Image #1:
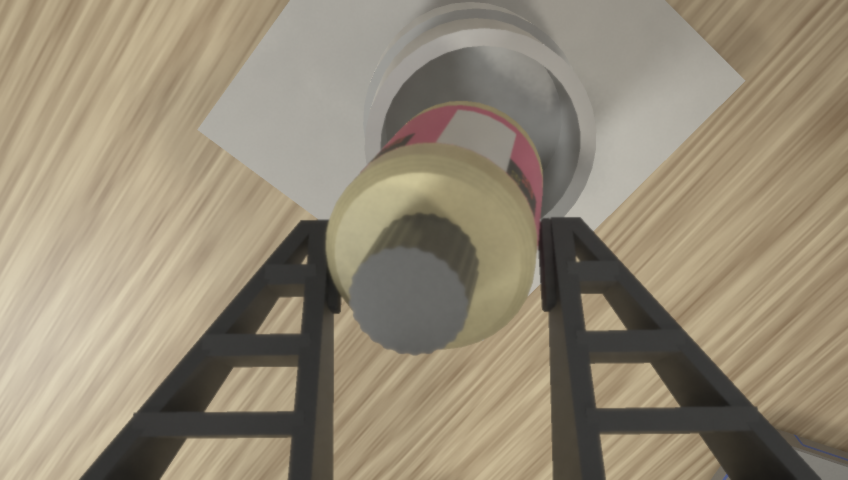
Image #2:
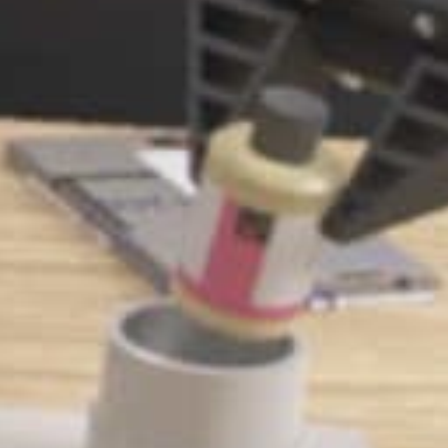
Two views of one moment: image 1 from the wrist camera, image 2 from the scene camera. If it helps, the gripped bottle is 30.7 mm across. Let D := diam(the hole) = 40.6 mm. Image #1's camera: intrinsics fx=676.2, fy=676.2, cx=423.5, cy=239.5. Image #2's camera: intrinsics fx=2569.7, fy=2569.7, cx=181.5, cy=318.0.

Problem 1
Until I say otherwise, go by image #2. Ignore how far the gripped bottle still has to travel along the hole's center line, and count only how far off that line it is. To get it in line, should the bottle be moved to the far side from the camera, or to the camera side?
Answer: To the camera side, 0.6 mm.
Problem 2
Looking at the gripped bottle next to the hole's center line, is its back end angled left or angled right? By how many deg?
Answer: 8 degrees right
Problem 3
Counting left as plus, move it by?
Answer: 5.2 mm
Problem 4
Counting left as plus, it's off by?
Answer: -5.2 mm
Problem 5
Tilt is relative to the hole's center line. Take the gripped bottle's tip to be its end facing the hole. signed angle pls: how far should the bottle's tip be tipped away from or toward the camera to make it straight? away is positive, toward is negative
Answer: -7°
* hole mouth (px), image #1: [480, 148]
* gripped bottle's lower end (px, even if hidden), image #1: [463, 177]
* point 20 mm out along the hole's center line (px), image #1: [489, 179]
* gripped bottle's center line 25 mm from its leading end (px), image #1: [443, 222]
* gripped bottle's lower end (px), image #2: [233, 309]
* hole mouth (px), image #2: [207, 335]
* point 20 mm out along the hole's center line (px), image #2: [217, 252]
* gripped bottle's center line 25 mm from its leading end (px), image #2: [262, 214]
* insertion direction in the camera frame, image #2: [-0.11, 0.93, 0.35]
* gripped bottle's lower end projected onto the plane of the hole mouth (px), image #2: [230, 336]
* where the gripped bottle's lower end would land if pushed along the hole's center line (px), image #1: [462, 167]
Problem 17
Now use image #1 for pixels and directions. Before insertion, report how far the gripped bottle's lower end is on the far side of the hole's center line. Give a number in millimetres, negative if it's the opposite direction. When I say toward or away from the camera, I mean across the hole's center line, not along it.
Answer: 2.9
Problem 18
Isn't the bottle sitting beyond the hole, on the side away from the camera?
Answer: Yes
